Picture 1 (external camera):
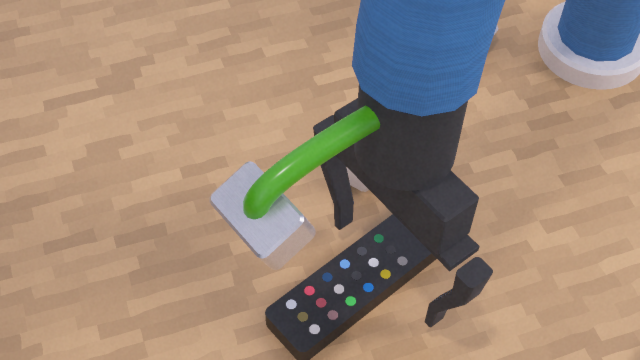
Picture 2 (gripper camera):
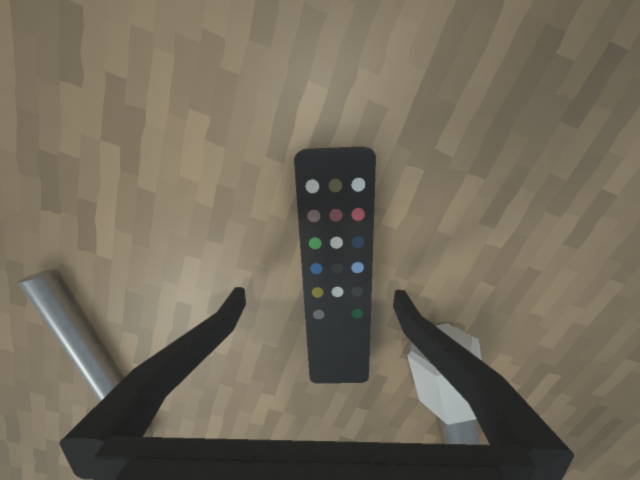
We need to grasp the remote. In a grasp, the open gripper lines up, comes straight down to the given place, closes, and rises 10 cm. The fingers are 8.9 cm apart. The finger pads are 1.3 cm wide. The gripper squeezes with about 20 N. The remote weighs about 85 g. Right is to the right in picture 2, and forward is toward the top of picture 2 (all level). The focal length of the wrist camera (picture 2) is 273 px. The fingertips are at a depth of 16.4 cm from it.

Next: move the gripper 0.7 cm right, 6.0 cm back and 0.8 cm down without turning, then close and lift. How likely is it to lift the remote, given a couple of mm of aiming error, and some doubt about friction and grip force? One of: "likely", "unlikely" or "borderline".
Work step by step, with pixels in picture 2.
Open fingertips: (266, 363) and (392, 366)
Their height above the table: 1.1 cm
Way in: clear.
The fingers overlap it by 0.5 cm from their tips.
Width at the pads: 4.1 cm
Once gripped, the pads press on it head-on.
Weight: about 85 g
Center of mass: (336, 279), 6.7 cm horizontally from the middle of where it's gripped
The pads can hold that.
Answer: likely

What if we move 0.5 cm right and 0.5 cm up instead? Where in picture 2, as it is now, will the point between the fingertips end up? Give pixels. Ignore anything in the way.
(327, 303)

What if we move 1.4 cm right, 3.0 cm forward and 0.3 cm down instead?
(344, 249)
